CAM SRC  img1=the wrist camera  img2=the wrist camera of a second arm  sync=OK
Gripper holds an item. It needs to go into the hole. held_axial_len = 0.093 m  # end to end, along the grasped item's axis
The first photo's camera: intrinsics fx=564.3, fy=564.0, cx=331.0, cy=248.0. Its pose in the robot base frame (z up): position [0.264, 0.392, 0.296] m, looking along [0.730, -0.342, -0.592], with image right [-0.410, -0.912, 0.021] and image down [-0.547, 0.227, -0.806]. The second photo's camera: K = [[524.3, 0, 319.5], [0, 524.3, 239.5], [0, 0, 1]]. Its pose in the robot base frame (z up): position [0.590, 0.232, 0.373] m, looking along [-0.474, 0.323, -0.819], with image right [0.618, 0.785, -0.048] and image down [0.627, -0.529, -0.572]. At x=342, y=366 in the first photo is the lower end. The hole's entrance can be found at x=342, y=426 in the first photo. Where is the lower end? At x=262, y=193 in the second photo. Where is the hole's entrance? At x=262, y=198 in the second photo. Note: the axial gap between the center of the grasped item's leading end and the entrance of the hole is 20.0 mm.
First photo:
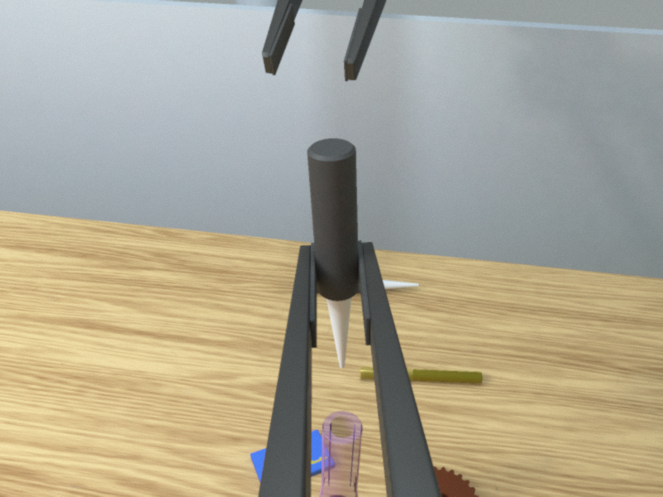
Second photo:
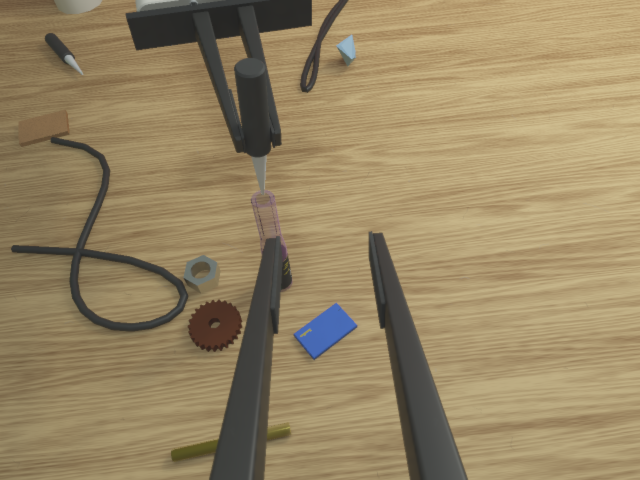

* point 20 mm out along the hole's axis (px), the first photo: x=344, y=393
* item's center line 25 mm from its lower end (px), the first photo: x=339, y=318
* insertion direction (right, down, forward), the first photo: [-0.02, 0.81, 0.59]
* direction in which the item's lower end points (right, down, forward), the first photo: [0.05, 0.82, 0.57]
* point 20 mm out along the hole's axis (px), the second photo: x=258, y=178
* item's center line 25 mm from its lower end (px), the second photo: x=259, y=165
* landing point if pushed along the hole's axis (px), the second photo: x=267, y=213
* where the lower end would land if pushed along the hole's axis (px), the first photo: x=340, y=399
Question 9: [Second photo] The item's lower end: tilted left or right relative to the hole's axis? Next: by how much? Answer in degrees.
4 degrees left
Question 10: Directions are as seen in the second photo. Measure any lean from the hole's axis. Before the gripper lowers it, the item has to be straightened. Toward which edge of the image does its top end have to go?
Left
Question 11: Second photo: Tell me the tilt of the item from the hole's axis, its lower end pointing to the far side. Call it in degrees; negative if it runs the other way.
1
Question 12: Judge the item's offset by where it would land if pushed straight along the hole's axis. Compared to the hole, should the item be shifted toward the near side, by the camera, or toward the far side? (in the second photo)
Toward the far side, 13.3 mm.
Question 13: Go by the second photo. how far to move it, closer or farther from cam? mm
farther, 13.3 mm
